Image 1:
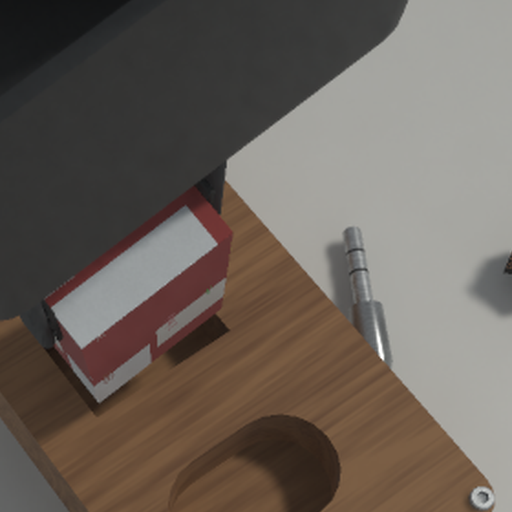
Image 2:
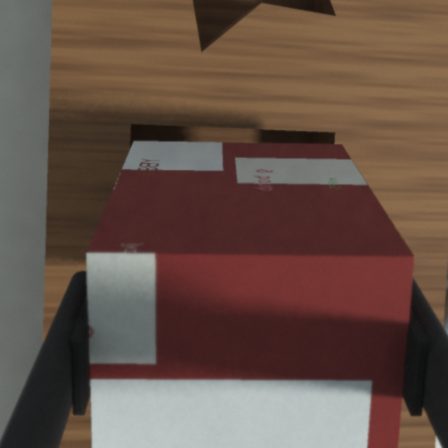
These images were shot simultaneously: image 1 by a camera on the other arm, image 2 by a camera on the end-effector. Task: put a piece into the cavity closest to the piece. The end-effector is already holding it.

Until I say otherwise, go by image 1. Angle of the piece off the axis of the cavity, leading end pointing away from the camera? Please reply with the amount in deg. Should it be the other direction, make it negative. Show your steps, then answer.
If it were straight, the piece would be seen about 29° from end-on
It's seen about 15° from end-on
Its rear end leans 29 - 15 = 14° towards the camera, so its leading end points away from the camera
So: 14
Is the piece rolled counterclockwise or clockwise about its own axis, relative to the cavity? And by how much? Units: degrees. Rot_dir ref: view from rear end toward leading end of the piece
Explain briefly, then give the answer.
Across its leading end, its midline runs from [65, 361] to [187, 267]
Matched to the cavity, that would run from [64, 358] to [189, 270]
So it's rolled about 2° counterclockwise
So: 2° counterclockwise
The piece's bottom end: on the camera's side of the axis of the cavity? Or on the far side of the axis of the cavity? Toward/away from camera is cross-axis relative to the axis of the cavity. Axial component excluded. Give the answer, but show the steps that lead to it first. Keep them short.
Image 1: leading end at [127, 314], cavity at [130, 330]
Image 2: leading end at [236, 211], cavity at [232, 202]
Let g be the gap along the axis, d the offset away from image 1's camera, and s the offset to the right in image 1
s ≈ -0.6 mm
In image 1 it looks 4.7 mm out along the axis: 0.47 g + 0.88 d = 4.7
In image 2 it looks 0.9 mm across the axis (down is positive): -1.0 d - 0.06 s = 0.9
Solving: g = 11.6 mm, d = -0.9 mm
So: camera's side
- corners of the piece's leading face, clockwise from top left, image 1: [32, 320], [154, 227], [221, 308], [99, 403]
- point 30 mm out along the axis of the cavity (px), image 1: [127, 278]
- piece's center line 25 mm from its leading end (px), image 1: [123, 288]
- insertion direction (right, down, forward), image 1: [-0.01, 0.35, 0.94]
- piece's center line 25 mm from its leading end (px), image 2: [240, 253]
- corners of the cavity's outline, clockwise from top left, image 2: [130, 123], [335, 132], [327, 275], [125, 274]
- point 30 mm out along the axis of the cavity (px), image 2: [258, 222]
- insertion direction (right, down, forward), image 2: [-0.18, -0.08, 0.98]
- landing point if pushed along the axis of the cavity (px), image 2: [227, 204]
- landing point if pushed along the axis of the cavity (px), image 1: [128, 333]
